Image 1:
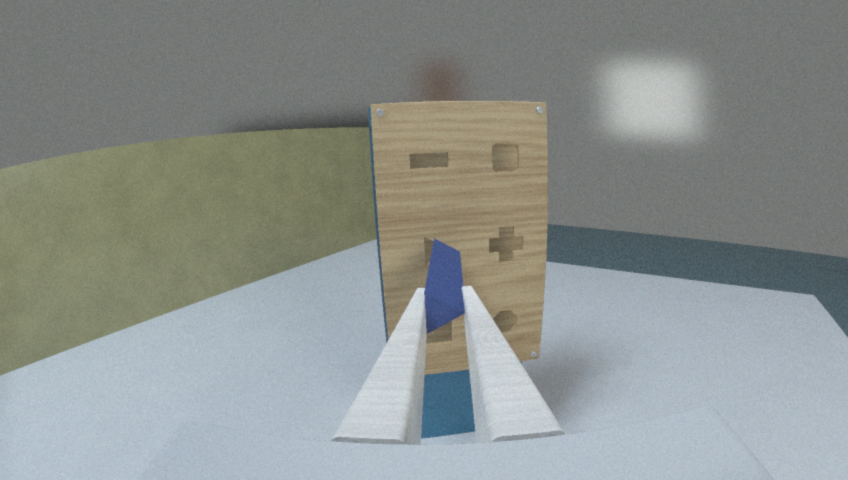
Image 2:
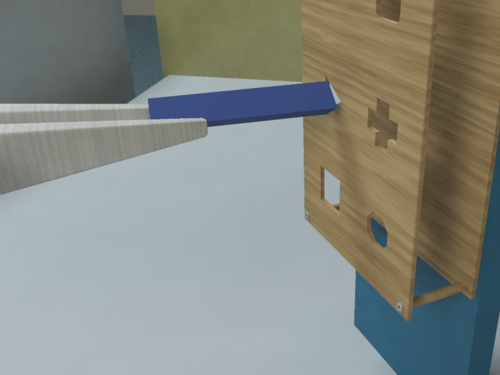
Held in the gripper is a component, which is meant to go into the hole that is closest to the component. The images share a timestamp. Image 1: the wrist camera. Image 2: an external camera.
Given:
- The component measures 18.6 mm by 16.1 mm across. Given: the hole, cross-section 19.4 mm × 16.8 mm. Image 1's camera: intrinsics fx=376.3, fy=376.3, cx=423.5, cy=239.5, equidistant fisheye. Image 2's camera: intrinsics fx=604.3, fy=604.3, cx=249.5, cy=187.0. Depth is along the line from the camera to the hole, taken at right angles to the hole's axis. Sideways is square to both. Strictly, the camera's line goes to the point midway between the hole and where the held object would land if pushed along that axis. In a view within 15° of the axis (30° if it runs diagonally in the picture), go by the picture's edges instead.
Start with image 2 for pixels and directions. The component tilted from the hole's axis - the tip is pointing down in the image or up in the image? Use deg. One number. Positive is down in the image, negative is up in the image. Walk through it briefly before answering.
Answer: Tip at [330, 100]
50 mm back along its center line: [237, 110]
If it were straight, that would be at [242, 118]
The difference has a component of 8.8 px up in the image
At about 2.0 px/mm, that's 8.8 / 2.0 = 4.4 mm
Its back end leans asin(4.4 / 50) = 5° that way, so its tip points down in the image
Final answer: 5
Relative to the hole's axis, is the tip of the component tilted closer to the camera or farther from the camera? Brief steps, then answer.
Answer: If it were straight, the component would be seen about 63° from end-on
It's seen about 72° from end-on
Its back end leans 72 - 63 = 9° farther from the camera, so its tip points closer to the camera
Final answer: closer
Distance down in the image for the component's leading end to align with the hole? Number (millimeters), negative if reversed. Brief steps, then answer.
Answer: Tip at [330, 100], hole at [330, 95]
Gap along the axis ≈ 3.1 mm
Pushed straight in, it lands at [336, 99]
Its miss has a component of 5.2 px down in the image
Scale that way ≈ 1.9 px/mm
Offset = 5.2 / 1.9 = 2.7 mm
Final answer: -2.7
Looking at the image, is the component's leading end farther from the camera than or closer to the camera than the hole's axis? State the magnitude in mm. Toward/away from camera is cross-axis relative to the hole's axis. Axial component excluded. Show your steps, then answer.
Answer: Image 2: tip at [330, 100], hole at [330, 95]
Image 1: tip at [443, 252], hole at [433, 250]
Let g be the gap along the axis, d the offset away from image 2's camera, and s the offset downward in image 2
s ≈ 2.7 mm
In image 2 it looks 0.3 mm out along the axis: 0.89 g + 0.46 d = 0.3
In image 1 it looks 5.2 mm across the axis (right is positive): -1.0 d - 0.04 s = 5.2
Solving: g = 3.1 mm, d = -5.3 mm
Final answer: 5.3 mm closer
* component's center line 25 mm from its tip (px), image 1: [442, 263]
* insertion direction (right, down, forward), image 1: [-0.12, -0.24, 0.96]
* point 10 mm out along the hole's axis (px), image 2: [313, 99]
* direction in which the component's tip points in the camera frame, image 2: [0.98, -0.12, 0.16]
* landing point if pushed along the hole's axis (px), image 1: [442, 250]
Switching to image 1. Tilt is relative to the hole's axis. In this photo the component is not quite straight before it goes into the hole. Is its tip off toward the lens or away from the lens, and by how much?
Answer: Away from the lens, 6°
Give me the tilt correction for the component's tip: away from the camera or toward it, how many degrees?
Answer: Toward the camera, 6°
